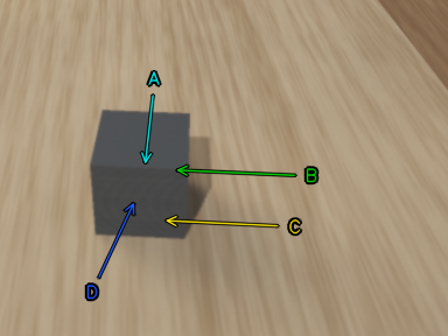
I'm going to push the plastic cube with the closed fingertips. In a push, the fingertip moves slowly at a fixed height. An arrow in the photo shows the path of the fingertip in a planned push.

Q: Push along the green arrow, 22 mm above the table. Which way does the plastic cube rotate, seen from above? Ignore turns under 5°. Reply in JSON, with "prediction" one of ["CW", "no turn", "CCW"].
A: {"prediction": "CW"}

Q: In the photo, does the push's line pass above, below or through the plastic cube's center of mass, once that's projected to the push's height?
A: Below it

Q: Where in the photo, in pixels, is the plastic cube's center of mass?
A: (142, 173)

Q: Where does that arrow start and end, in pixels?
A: From (294, 175) to (177, 170)
